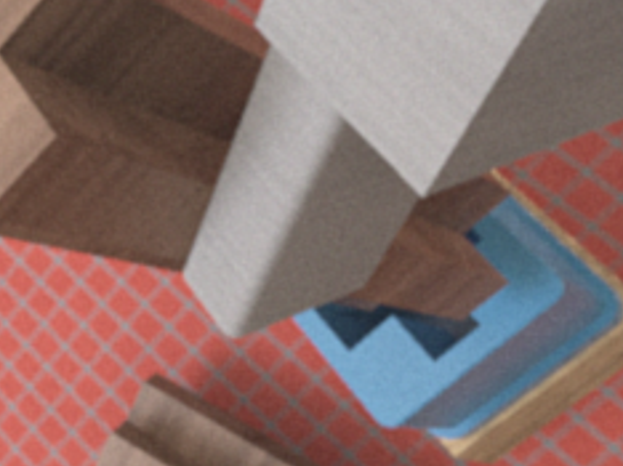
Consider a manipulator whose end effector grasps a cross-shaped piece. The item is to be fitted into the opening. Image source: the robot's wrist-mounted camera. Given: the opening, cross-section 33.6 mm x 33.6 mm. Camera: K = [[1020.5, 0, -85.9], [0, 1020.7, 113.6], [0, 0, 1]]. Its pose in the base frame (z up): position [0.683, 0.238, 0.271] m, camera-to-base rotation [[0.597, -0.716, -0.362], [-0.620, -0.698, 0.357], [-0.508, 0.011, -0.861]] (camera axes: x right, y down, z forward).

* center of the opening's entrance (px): [394, 275]
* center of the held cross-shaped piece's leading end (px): [419, 232]
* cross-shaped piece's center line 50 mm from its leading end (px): [304, 190]
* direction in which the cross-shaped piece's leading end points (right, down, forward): [0.69, 0.21, 0.69]
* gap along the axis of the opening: 8.8 mm
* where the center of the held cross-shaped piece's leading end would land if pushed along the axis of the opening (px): [435, 239]
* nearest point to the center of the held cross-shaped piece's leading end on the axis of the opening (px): [377, 270]

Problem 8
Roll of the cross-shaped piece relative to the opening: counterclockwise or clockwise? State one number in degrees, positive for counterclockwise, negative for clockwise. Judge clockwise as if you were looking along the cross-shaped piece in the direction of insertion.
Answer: -1

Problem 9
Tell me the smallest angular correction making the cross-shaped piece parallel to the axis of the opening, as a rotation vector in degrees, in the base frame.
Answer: [0, 1, 0]

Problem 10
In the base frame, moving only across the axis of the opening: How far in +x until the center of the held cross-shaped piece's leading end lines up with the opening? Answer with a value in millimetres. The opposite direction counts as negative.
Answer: -10.5

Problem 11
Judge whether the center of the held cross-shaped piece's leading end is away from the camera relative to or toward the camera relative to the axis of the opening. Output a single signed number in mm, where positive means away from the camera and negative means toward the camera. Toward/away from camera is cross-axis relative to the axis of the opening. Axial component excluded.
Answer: -4.6

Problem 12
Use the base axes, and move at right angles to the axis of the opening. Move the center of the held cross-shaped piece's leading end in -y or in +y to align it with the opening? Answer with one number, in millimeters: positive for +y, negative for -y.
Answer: -0.2

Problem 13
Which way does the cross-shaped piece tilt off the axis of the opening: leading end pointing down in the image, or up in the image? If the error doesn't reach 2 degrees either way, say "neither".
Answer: neither

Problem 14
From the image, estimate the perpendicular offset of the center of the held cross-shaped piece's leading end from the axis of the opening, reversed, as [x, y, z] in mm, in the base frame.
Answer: [-10.5, -0.2, 0.1]

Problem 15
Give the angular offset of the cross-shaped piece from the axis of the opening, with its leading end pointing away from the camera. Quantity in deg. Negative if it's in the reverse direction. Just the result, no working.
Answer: 0

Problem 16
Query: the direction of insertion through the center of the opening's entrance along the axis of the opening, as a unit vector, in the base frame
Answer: [0.00, -0.34, -0.94]

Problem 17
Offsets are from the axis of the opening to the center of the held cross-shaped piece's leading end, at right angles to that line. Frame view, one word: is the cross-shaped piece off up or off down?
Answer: up
